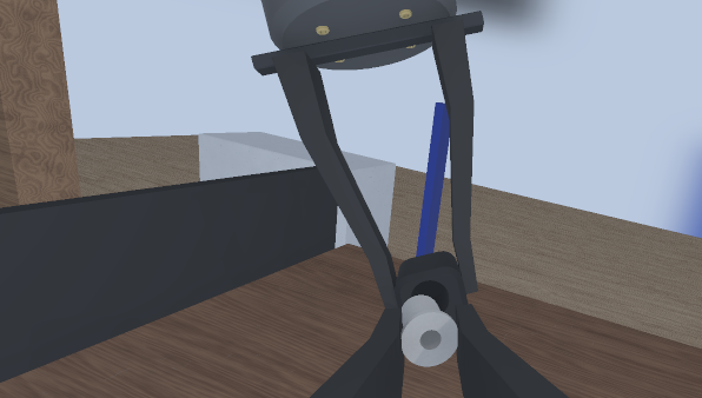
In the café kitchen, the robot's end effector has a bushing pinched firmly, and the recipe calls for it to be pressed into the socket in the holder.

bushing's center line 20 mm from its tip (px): x=429, y=337
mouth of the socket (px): x=430, y=299
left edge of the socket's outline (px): x=410, y=299

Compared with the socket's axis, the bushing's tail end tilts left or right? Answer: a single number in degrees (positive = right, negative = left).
9
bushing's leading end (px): x=419, y=313

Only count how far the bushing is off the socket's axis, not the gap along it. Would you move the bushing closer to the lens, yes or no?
No

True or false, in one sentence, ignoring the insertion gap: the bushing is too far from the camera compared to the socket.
False, it is not too far from the camera.
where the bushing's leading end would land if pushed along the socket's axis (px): x=420, y=289

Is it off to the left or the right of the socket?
left
